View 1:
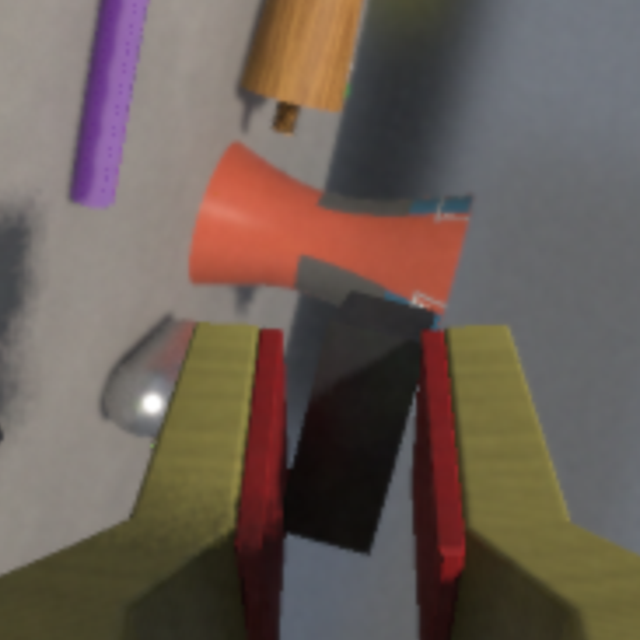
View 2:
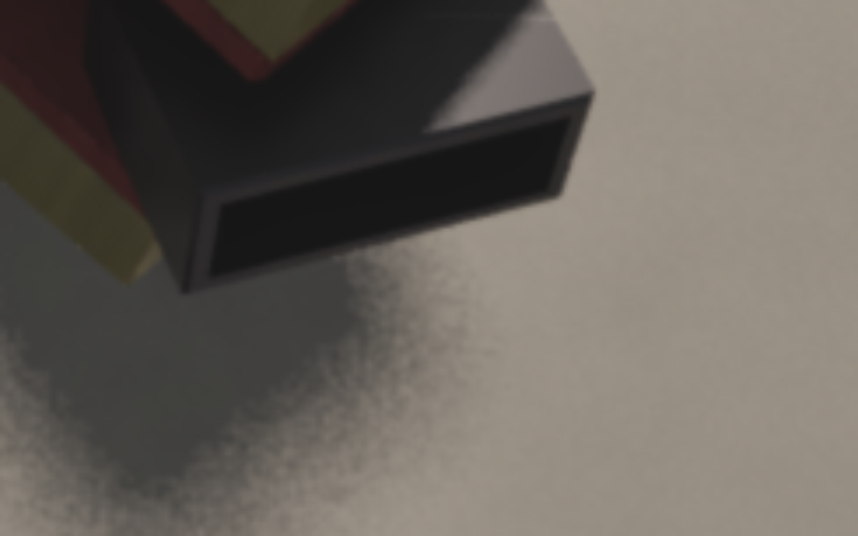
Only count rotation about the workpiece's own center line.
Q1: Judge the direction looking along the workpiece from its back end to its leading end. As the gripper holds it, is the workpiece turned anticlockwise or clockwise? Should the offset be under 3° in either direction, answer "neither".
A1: Clockwise
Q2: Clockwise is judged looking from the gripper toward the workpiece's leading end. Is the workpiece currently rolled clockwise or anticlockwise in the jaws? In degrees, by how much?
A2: Clockwise, 12.9°
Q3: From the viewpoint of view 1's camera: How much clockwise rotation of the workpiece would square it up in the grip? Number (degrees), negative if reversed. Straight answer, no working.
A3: -12.9
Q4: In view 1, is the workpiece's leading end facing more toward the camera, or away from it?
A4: Away
